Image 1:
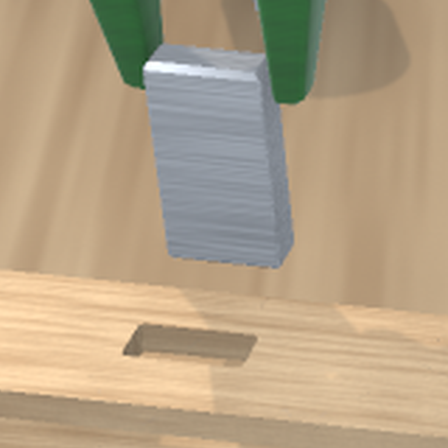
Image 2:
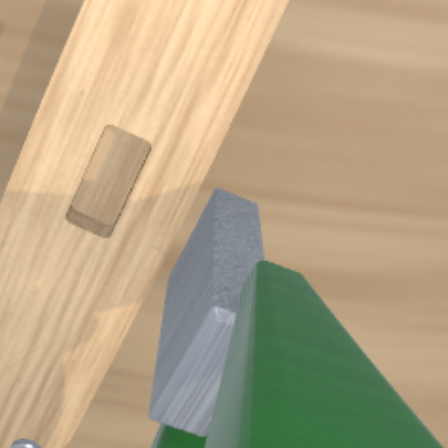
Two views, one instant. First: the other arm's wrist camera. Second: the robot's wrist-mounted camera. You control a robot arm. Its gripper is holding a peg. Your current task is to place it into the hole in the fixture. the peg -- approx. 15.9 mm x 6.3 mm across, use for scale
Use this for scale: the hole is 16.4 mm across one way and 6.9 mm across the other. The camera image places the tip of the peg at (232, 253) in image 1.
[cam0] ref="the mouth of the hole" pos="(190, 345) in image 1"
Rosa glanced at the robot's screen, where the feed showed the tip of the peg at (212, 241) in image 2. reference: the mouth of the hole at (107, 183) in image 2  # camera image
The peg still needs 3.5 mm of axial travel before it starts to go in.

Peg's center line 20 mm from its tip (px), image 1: (217, 131)
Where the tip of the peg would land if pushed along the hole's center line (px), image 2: (212, 230)
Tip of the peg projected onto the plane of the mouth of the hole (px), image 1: (234, 274)
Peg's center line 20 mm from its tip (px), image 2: (210, 320)
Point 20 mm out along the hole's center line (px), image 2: (80, 248)

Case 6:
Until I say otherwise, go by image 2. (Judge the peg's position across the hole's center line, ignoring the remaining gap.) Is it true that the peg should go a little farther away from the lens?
No

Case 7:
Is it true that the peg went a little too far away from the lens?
Yes
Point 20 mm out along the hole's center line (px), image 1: (173, 221)

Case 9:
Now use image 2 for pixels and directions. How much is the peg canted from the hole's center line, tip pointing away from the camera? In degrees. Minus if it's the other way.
0

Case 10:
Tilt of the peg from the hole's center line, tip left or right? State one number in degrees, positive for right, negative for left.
0

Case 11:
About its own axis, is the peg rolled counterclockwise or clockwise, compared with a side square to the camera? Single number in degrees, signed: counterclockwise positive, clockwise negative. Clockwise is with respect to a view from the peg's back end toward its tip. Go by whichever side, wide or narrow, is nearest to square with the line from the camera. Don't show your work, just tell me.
-23
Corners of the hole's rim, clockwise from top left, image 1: (139, 323), (259, 335), (242, 368), (119, 355)
